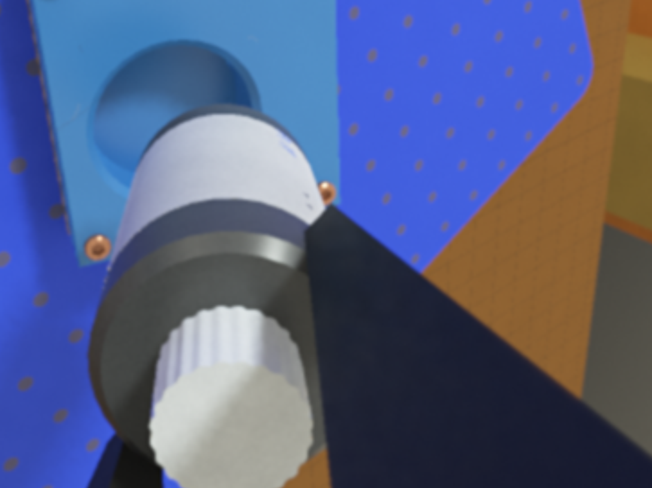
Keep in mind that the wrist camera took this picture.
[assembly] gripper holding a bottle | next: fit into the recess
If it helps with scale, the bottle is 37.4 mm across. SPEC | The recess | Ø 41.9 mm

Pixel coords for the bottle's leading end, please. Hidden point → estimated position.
[223, 186]
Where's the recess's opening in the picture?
[177, 126]
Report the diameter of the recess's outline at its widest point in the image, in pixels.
165
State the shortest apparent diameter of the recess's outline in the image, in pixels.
146
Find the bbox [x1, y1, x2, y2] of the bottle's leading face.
[144, 111, 301, 258]
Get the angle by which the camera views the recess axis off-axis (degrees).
27.4
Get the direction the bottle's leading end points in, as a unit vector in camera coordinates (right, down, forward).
[-0.01, -0.24, 0.97]
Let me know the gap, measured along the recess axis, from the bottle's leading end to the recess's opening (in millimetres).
36
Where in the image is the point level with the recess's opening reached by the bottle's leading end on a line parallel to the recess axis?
[179, 122]
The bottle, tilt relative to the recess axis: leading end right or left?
right
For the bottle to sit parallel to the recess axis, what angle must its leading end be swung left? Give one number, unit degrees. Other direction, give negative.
17.0
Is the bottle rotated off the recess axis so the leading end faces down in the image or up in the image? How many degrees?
7.2° down
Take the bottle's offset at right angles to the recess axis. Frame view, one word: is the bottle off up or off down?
up
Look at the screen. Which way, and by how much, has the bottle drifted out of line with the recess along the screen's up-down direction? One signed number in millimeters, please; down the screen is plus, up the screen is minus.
-1 mm
